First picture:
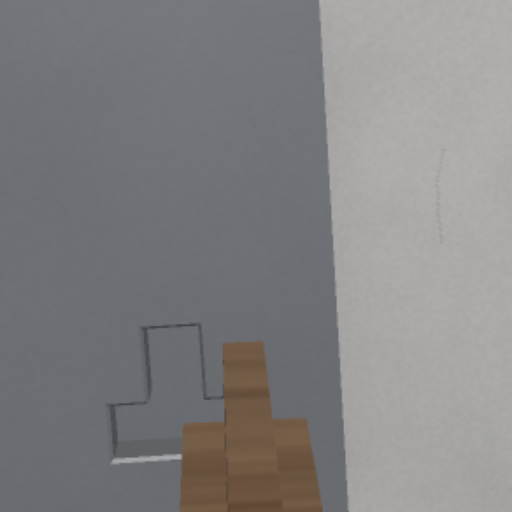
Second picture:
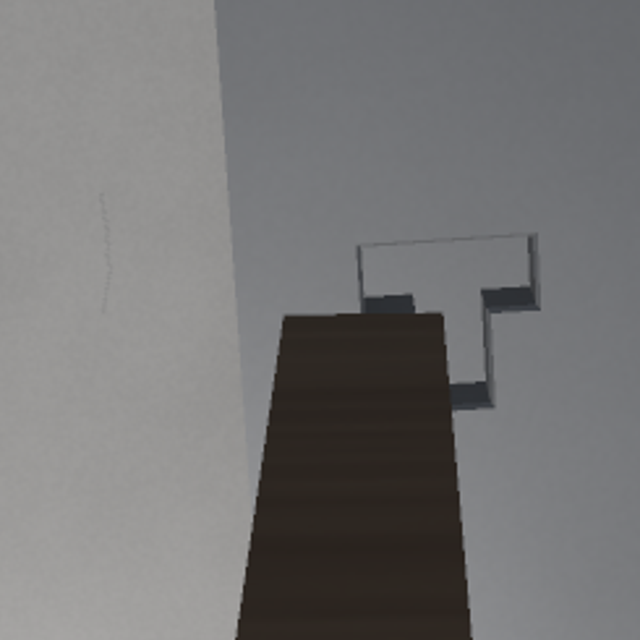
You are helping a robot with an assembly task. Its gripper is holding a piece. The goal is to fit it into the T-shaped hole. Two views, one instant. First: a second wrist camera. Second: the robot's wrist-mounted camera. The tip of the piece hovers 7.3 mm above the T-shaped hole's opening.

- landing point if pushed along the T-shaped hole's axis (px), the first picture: x=245, y=372
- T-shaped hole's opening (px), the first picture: x=175, y=392
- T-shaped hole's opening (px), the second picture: x=451, y=325
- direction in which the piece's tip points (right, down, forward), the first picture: [-0.07, -0.14, 0.99]
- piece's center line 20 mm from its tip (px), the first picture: x=250, y=490
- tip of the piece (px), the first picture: x=244, y=399
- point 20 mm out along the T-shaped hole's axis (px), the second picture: x=472, y=428
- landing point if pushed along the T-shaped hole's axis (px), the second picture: x=362, y=351
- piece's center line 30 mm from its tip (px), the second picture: x=360, y=581

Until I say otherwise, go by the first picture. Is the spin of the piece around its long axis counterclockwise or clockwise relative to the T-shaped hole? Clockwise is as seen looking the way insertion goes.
clockwise
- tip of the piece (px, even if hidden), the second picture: x=364, y=387

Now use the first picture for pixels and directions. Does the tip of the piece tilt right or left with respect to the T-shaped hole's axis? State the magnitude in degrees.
left, 2.2 degrees

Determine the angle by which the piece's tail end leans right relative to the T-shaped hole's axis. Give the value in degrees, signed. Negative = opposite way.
2.2

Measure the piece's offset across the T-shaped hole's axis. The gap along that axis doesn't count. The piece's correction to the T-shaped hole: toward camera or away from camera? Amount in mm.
Away from camera, 2.9 mm.

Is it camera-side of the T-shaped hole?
Yes.
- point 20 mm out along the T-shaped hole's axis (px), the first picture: x=162, y=477
